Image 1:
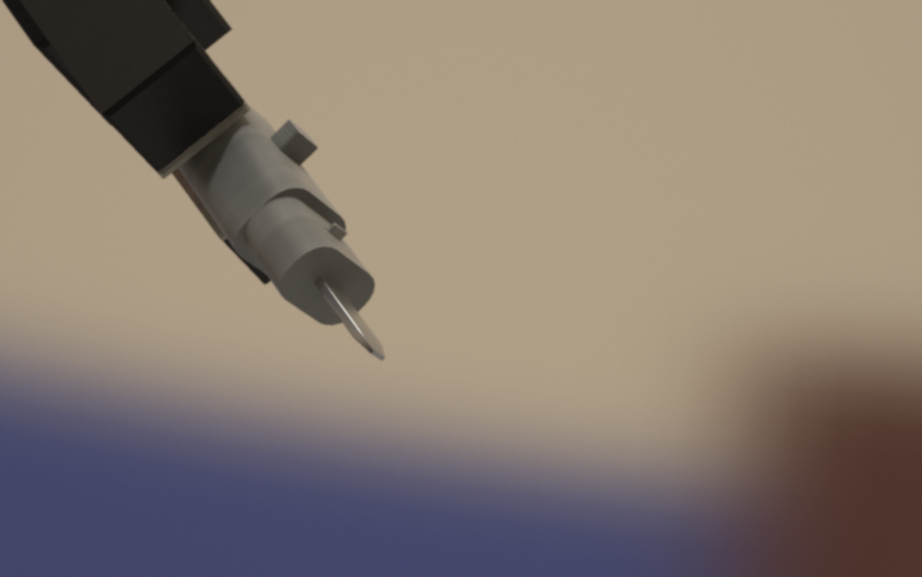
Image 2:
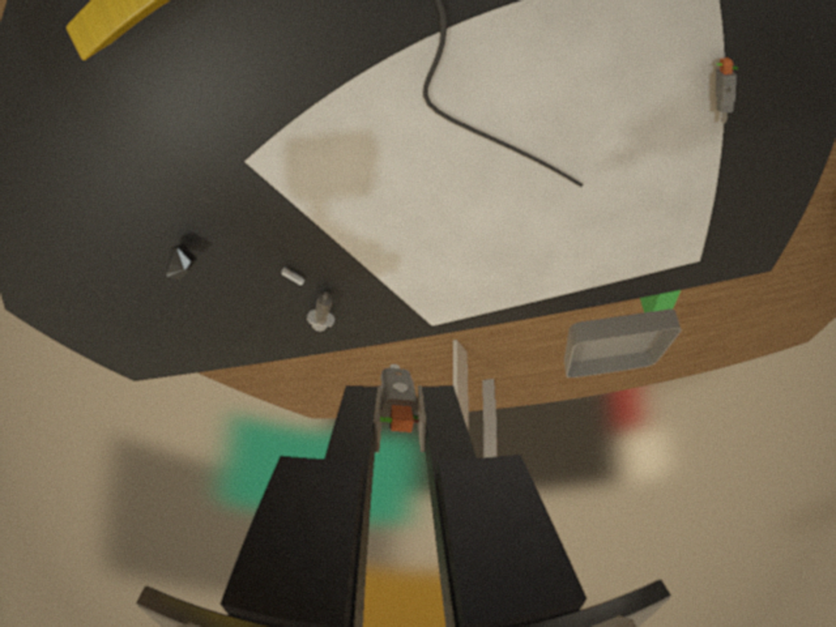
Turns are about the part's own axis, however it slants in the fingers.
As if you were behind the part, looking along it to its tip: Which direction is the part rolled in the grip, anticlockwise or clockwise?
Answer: clockwise

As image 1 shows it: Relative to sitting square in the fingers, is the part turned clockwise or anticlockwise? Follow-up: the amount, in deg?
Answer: anticlockwise, 9°

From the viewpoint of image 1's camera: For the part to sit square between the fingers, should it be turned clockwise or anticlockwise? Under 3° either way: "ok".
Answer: clockwise

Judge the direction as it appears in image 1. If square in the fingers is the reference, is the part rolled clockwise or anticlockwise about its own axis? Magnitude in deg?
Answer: anticlockwise, 9°
